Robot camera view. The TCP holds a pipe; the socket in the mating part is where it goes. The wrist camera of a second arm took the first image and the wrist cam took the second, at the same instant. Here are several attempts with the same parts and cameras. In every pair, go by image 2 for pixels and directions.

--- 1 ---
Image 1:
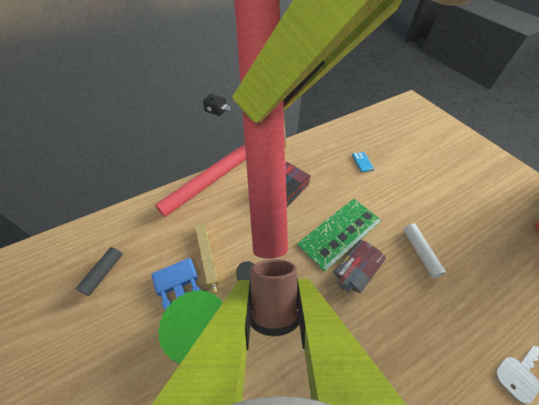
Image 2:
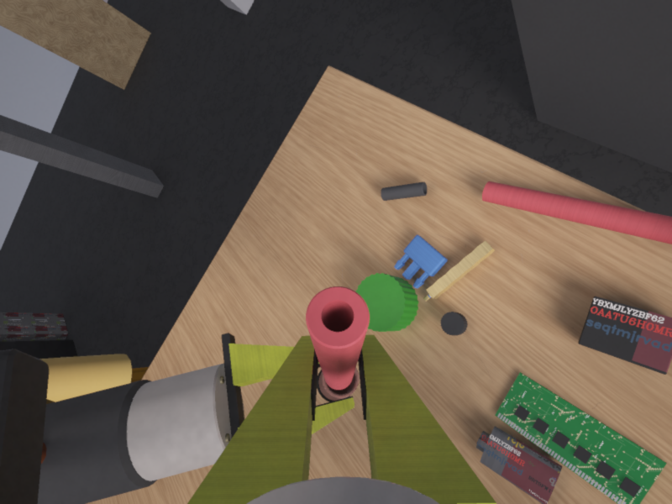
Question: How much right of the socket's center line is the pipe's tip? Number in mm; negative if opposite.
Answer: -2.7
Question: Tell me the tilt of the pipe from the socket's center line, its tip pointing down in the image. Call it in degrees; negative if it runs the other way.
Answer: 0

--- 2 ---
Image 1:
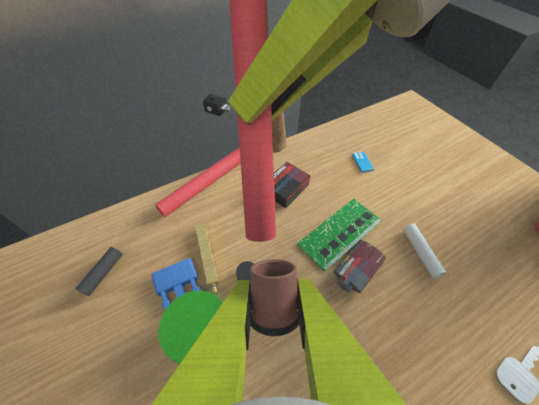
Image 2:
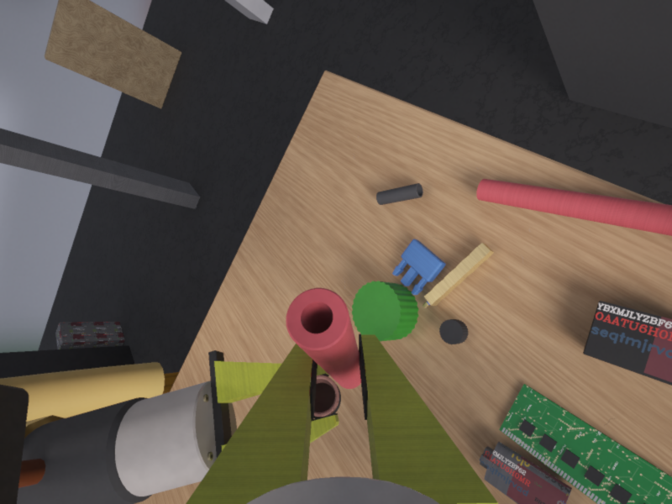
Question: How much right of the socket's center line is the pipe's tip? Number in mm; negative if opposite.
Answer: 18.3
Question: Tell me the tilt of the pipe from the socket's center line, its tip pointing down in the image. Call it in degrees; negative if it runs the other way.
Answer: 0

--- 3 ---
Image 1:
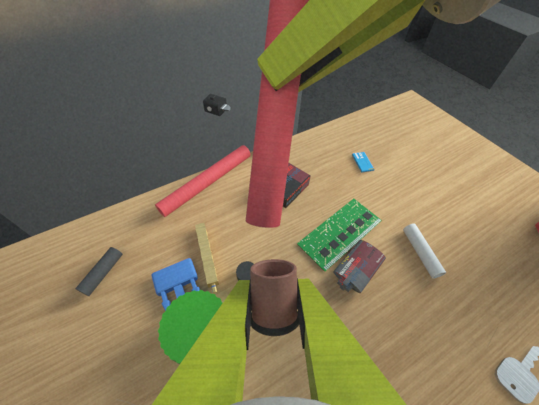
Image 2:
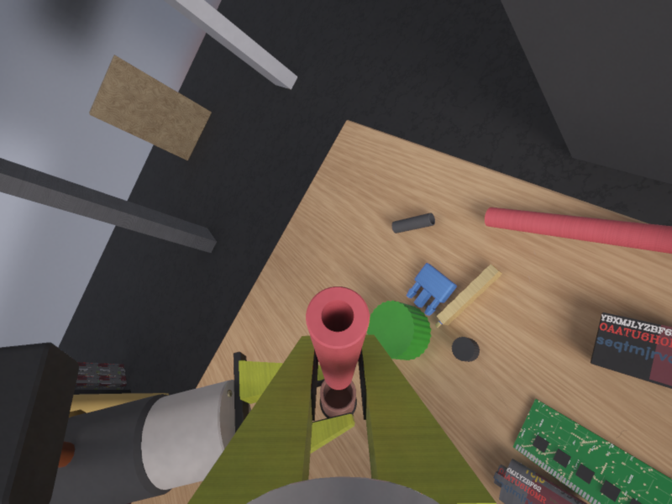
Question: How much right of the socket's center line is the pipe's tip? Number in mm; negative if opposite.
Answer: 0.4
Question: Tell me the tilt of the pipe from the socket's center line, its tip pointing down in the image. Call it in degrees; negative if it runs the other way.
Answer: -9
